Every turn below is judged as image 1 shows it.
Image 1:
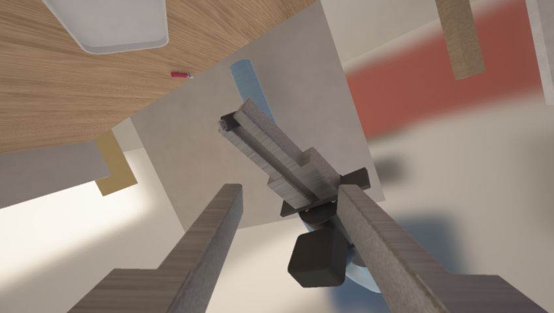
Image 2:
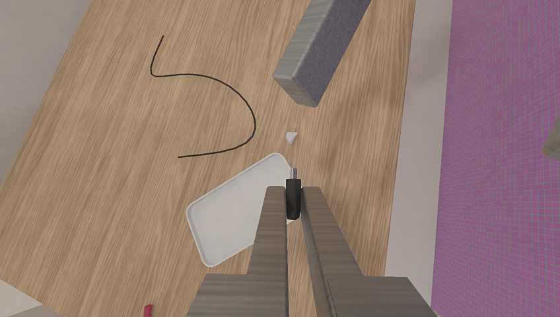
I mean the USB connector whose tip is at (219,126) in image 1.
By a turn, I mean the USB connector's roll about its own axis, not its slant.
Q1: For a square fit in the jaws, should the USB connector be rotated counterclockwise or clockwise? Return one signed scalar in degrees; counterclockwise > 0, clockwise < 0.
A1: 21
